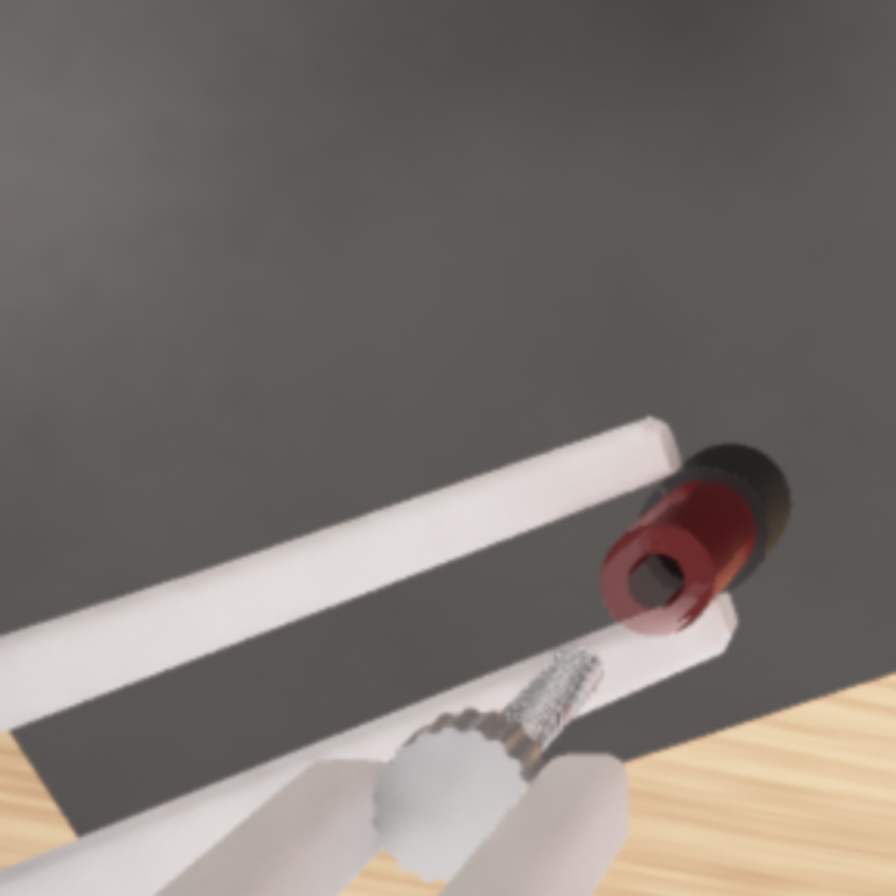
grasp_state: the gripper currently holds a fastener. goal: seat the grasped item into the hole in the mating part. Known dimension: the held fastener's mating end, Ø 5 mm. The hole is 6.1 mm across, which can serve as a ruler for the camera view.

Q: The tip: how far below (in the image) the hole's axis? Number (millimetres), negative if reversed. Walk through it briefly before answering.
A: Tip at (578, 671), hole at (656, 581)
Gap along the axis ≈ 25.2 mm
Pushed straight in, it lands at (667, 576)
Its miss has a component of 5.0 px up in the image
Scale that way ≈ 9.37 px/mm
Offset = 5.0 / 9.37 = 0.5 mm
Final answer: -0.5

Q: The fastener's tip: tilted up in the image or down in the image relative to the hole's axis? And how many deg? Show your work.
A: Tip at (578, 671)
20 mm back along its center line: (482, 772)
If it were straight, that would be at (482, 772)
The difference has a component of 0.2 px up in the image
At about 12.58 px/mm, that's 0.2 / 12.58 = 0.0 mm
Its back end leans asin(0.0 / 20) = 0° that way
Final answer: 0°

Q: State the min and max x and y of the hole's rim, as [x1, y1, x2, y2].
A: [627, 552, 684, 609]

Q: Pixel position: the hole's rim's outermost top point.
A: (656, 552)

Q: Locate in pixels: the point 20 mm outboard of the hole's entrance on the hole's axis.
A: (585, 655)
